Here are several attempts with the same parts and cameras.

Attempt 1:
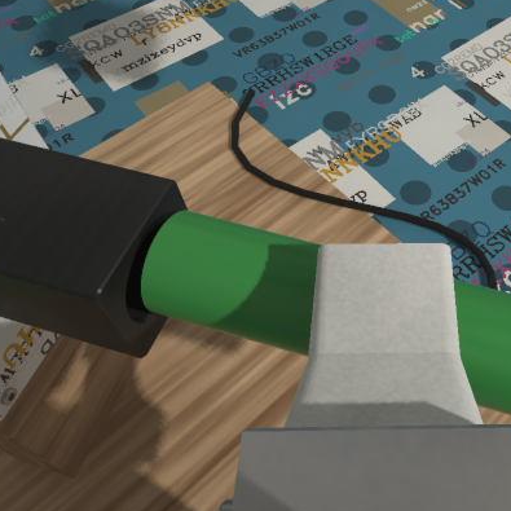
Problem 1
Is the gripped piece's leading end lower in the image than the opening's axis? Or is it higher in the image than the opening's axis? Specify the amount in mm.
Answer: higher, 2 mm
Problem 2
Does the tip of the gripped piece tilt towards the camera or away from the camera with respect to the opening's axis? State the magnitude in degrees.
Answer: 0 degrees

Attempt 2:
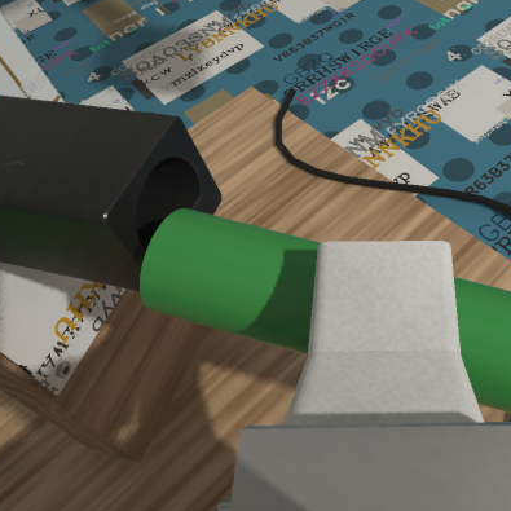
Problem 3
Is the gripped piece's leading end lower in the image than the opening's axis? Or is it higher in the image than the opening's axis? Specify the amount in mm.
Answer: lower, 10 mm
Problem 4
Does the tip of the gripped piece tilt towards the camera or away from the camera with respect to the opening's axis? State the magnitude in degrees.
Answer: towards, 7 degrees

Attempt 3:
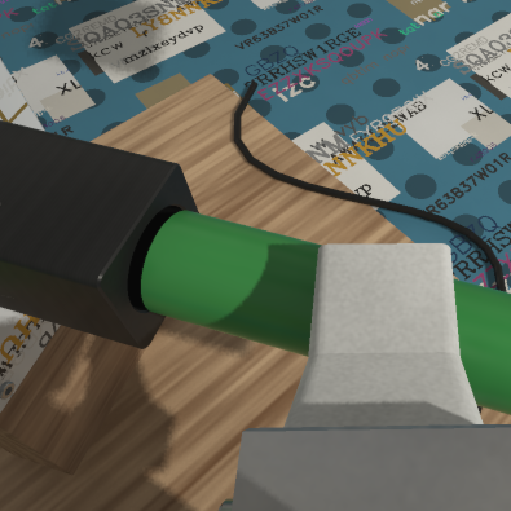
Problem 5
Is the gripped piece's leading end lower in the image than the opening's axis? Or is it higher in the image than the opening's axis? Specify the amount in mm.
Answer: 0 mm
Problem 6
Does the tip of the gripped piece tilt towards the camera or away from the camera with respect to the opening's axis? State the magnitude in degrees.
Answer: 0 degrees

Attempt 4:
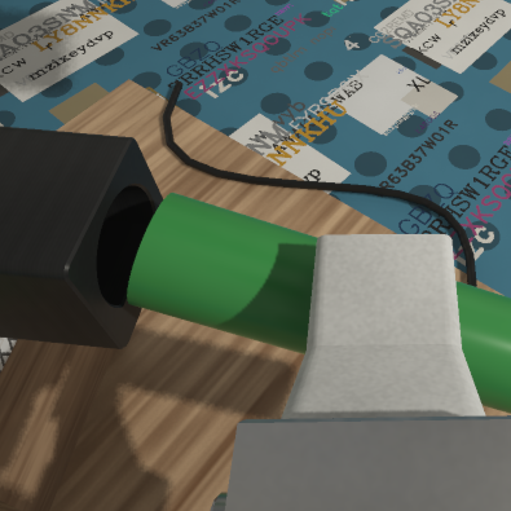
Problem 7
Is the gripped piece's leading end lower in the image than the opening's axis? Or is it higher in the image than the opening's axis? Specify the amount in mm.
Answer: 0 mm
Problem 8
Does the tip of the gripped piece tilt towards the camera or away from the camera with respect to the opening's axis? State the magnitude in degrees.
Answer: towards, 12 degrees

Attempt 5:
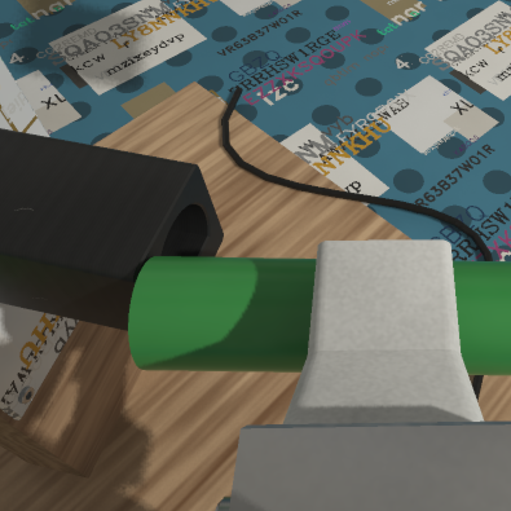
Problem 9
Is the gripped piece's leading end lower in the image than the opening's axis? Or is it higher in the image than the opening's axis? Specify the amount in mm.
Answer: lower, 11 mm
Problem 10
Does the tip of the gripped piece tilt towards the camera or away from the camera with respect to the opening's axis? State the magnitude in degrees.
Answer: towards, 4 degrees

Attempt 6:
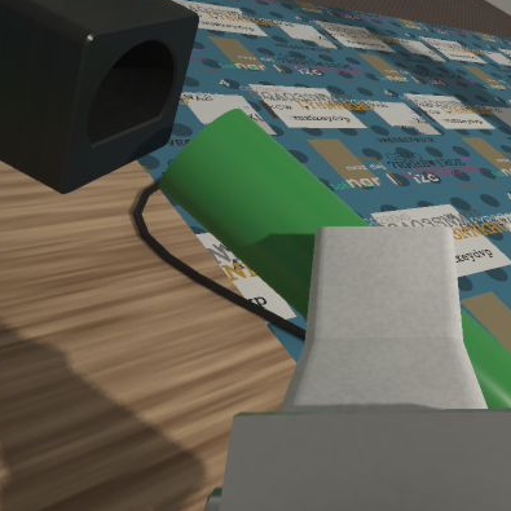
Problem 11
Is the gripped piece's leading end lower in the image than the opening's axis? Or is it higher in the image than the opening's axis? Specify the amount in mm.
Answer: lower, 2 mm
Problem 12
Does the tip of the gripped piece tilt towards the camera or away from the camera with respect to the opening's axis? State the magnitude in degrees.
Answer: towards, 8 degrees

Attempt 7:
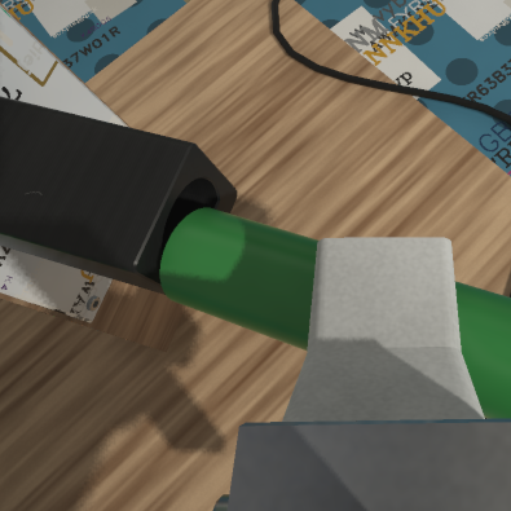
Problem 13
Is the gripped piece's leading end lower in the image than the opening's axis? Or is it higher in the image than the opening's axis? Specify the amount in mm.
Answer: lower, 5 mm
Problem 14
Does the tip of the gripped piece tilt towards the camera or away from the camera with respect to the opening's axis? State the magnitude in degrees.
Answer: away, 9 degrees

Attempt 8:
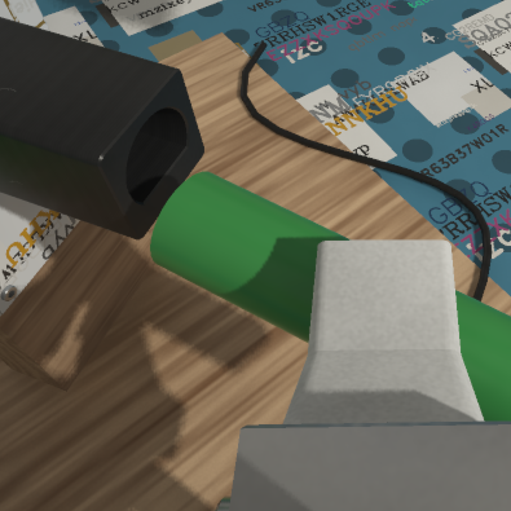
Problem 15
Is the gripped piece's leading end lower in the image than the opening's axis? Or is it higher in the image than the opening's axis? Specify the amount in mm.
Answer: lower, 10 mm
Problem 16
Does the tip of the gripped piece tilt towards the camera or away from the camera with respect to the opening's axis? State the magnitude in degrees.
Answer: 0 degrees
